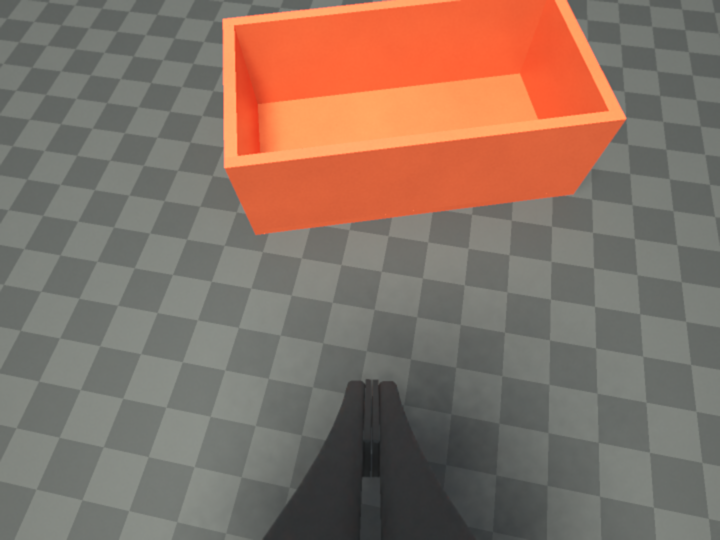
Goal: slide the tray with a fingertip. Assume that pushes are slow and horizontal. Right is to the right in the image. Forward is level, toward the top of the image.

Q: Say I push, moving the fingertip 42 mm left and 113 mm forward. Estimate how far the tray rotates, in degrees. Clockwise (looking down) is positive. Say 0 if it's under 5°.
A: 35

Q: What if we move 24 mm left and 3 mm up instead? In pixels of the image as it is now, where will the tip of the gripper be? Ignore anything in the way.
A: [291, 391]

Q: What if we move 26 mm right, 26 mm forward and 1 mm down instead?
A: [448, 311]
